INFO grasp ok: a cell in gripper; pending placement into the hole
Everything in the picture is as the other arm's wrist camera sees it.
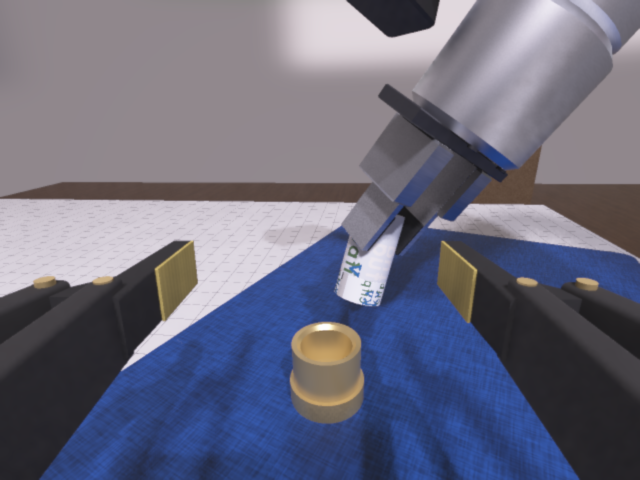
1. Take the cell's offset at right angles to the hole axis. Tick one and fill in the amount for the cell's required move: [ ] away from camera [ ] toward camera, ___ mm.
Toward camera, 16 mm
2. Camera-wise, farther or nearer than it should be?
Farther
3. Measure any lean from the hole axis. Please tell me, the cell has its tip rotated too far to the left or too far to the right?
Too far to the left.
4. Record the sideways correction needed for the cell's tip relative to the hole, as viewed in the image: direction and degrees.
Right, 15°
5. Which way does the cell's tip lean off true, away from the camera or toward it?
Toward
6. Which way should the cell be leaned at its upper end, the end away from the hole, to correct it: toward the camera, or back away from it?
Toward the camera
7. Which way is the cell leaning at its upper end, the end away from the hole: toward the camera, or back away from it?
Back away from it
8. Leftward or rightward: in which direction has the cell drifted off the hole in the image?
Rightward
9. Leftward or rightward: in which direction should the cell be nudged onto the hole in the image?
Leftward
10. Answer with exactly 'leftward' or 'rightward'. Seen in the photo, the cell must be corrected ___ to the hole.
leftward
